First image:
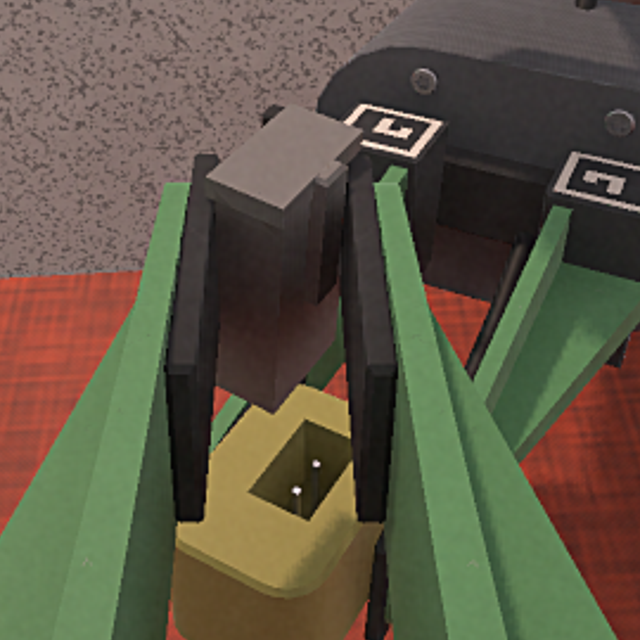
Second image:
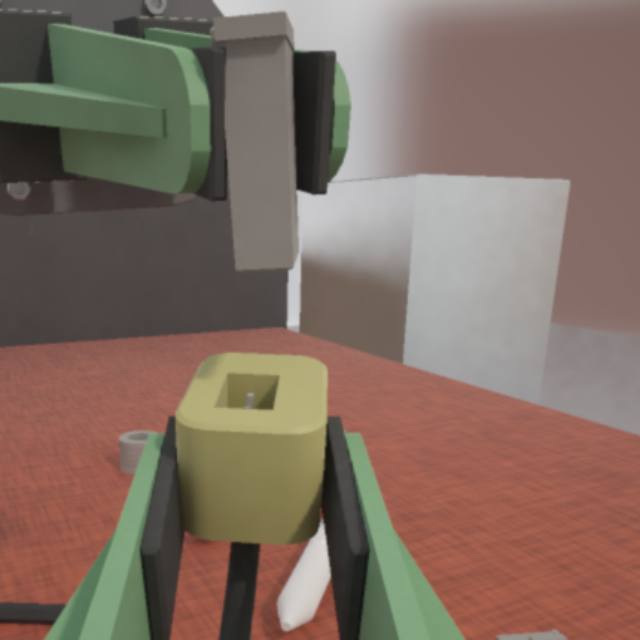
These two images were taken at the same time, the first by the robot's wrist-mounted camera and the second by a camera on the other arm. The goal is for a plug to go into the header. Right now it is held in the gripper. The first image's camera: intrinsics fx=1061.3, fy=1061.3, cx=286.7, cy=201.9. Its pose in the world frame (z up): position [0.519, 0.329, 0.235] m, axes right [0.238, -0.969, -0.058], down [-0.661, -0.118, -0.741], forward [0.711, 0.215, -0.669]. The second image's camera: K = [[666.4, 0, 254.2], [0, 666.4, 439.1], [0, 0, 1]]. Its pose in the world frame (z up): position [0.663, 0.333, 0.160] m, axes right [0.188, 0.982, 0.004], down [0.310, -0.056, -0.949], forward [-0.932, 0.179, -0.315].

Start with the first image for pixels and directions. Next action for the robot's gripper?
Swing the plug's back end 3 deg to the left and 4 deg away from the viewer, pivoting on its tip. Move the plug 3.1 mm to the right and 1.1 mm away from the viewer. Then slide it straight in.
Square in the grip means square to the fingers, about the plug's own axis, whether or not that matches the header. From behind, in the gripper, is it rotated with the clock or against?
with
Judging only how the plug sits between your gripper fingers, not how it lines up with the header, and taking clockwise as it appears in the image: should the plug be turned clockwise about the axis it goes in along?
No
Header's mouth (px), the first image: (306, 467)
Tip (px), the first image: (275, 363)
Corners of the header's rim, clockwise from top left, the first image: (305, 418), (363, 443), (308, 521), (247, 492)
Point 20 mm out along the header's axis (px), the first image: (308, 323)
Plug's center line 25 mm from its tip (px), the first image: (287, 153)
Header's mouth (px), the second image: (248, 390)
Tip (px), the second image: (269, 262)
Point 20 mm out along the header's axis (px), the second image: (249, 231)
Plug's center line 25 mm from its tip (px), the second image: (256, 25)
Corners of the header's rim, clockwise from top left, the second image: (227, 372), (280, 375), (273, 410), (213, 407)
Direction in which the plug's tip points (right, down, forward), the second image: [0.06, 0.91, 0.41]
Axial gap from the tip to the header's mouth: 15.9 mm
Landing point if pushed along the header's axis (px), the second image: (267, 383)
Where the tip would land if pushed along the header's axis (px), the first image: (276, 475)
